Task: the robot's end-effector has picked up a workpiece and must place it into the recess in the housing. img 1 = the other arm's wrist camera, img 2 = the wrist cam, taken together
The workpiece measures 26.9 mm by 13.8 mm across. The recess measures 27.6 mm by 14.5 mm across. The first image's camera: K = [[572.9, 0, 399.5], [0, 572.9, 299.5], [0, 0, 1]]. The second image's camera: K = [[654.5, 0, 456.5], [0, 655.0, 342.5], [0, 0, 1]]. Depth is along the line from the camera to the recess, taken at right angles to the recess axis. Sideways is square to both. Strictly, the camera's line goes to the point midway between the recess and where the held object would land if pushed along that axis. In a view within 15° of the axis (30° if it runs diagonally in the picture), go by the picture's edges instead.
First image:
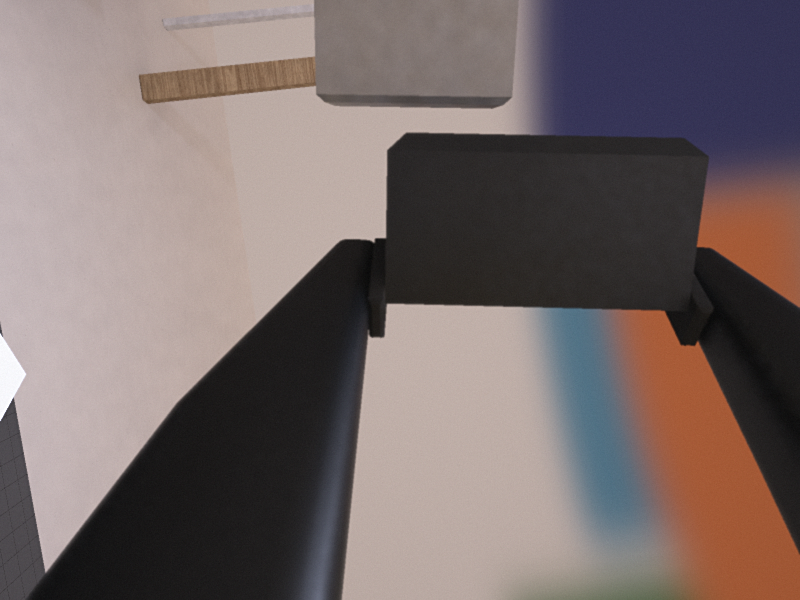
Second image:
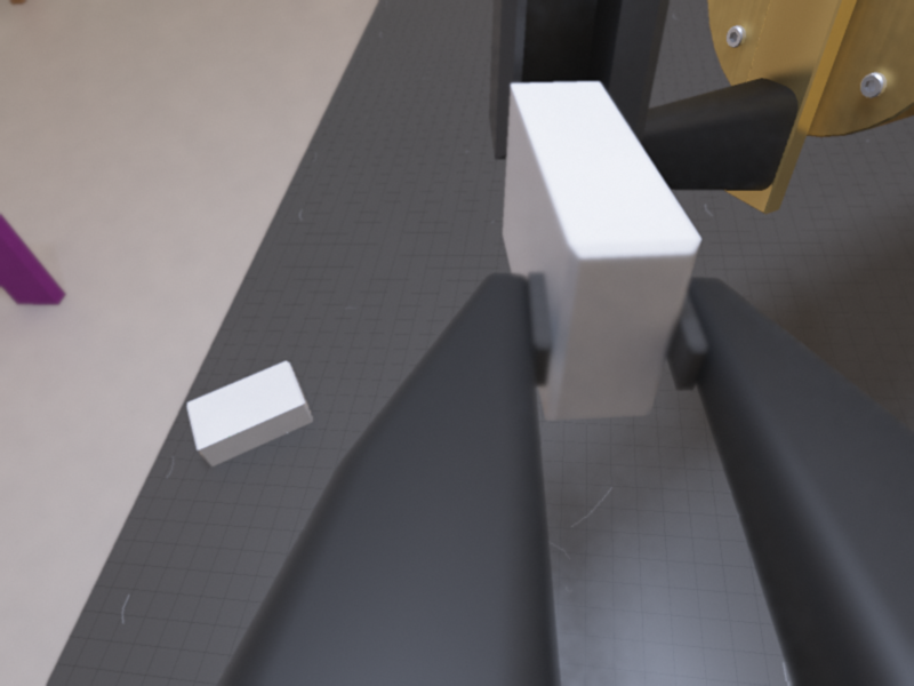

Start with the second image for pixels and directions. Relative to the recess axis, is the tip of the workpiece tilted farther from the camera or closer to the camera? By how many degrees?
1° closer
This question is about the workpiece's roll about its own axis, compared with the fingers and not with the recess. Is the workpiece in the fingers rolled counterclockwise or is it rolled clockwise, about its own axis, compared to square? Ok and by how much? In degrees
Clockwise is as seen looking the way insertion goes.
0°
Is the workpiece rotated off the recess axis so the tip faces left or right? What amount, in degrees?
3° left
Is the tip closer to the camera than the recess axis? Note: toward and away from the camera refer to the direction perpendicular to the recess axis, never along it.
No
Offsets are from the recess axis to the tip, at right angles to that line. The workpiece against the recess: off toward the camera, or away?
away
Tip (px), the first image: [413, 105]
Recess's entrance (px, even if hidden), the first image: [534, 140]
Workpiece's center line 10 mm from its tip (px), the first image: [415, 32]
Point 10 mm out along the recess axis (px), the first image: [539, 67]
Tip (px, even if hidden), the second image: [546, 161]
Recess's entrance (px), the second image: [570, 42]
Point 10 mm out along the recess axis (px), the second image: [580, 63]
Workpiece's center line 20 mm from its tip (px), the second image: [569, 223]
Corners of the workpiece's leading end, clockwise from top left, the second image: [516, 88], [590, 86], [571, 224], [507, 226]
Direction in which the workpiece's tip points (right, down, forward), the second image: [-0.07, -0.66, 0.75]
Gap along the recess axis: 5 mm
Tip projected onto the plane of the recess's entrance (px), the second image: [542, 148]
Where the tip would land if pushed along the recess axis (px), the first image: [412, 138]
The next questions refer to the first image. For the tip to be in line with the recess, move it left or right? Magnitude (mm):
18 mm right
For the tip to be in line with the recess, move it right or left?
Right
